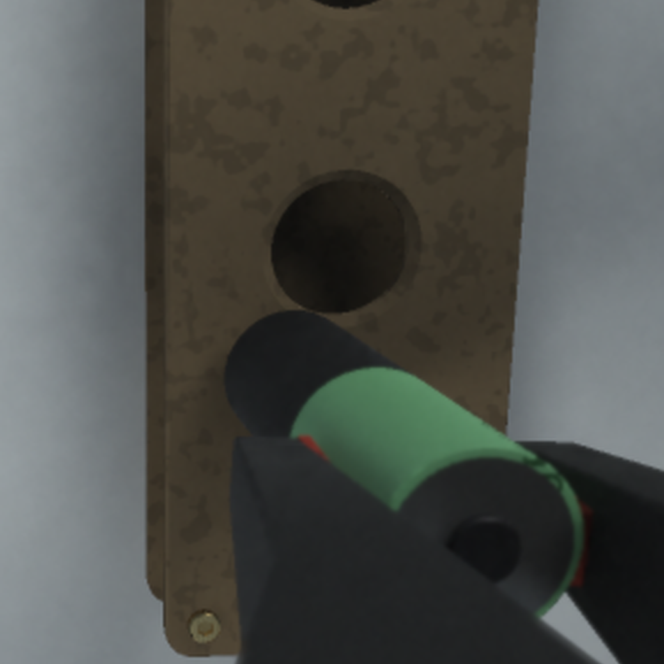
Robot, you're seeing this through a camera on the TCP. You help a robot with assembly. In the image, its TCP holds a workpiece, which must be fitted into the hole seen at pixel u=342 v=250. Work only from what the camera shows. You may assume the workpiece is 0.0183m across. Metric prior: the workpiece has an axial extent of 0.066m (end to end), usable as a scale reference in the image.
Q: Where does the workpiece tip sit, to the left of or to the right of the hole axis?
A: Left

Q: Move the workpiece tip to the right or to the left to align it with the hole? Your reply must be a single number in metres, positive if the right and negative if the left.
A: 0.007

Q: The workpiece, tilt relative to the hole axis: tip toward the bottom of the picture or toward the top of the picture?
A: Down

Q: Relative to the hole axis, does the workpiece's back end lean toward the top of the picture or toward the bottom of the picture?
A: Up

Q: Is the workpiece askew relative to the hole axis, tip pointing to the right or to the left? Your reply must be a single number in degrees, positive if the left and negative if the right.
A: 0.0

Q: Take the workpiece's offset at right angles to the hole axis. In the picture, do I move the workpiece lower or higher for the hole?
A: Move it higher in the picture.

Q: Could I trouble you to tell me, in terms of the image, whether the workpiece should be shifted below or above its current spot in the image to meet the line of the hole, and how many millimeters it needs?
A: Above, 17 mm

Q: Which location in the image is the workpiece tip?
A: x=290, y=375

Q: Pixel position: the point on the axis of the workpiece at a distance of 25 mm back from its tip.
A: x=344, y=424

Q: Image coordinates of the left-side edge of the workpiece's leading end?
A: x=223, y=375

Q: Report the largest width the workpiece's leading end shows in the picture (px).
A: 136

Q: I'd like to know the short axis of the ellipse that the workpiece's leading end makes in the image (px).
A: 127

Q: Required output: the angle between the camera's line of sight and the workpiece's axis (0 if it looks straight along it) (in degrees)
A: 19.7

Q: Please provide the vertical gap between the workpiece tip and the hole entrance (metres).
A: 0.003

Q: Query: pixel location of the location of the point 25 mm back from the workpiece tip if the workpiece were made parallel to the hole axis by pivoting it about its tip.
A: x=343, y=431

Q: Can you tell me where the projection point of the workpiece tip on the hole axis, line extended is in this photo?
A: x=349, y=254

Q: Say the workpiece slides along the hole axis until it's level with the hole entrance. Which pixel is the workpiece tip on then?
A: x=284, y=368
